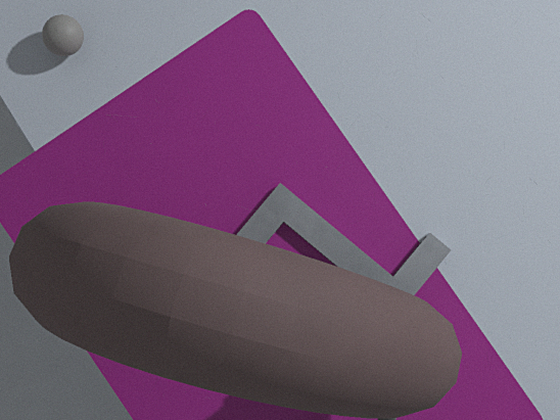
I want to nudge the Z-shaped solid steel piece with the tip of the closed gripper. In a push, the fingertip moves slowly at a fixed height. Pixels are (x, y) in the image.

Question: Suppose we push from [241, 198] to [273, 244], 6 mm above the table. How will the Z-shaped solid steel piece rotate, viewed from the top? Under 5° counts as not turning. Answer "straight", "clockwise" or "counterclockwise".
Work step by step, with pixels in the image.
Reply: In the image, it goes mostly down.
The center of mass is at [338, 249].
The push's line passes left of the center of mass.
Pushing down, left of the center of mass, turns it counterclockwise.
Answer: counterclockwise
